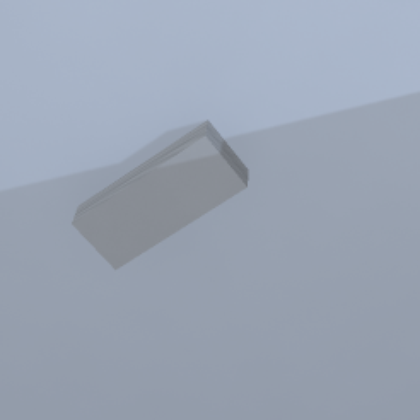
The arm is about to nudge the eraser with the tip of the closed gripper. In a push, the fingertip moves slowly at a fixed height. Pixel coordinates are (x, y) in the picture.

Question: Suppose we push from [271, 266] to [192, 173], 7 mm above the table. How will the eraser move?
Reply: It slides, and turns counterclockwise by about 30° (seen from above).
